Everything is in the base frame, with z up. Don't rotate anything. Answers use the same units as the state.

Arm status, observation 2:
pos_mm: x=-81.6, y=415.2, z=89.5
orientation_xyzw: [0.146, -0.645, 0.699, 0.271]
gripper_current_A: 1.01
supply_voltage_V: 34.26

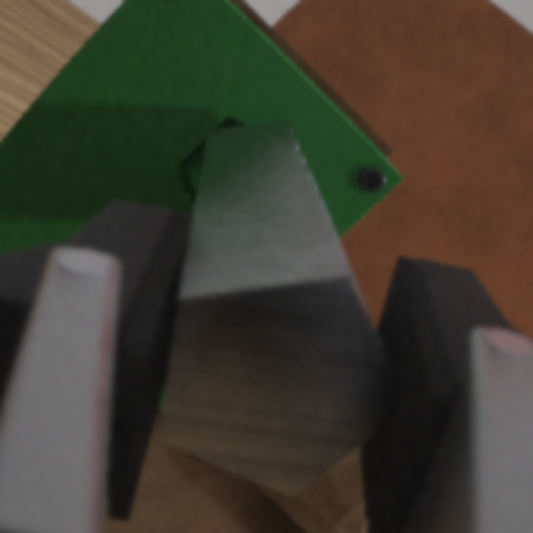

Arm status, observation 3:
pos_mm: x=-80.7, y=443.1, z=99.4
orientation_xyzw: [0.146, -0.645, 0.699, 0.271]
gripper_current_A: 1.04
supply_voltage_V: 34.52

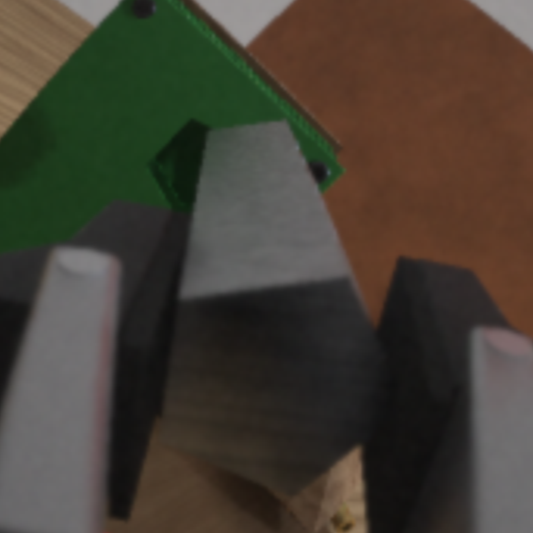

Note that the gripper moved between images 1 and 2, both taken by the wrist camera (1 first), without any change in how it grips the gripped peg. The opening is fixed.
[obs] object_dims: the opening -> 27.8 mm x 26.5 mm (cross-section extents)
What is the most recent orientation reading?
[0.146, -0.645, 0.699, 0.271]
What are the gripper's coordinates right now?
x=-80.7, y=443.1, z=99.4
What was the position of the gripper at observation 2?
x=-81.6, y=415.2, z=89.5
